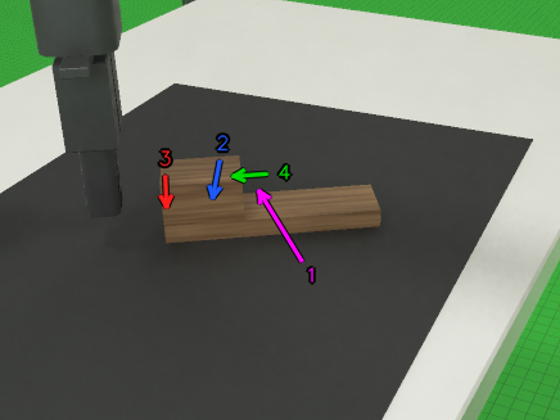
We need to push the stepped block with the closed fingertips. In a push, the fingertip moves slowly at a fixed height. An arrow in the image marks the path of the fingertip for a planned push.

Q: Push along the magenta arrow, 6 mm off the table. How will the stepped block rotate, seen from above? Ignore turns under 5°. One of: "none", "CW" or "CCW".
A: CCW
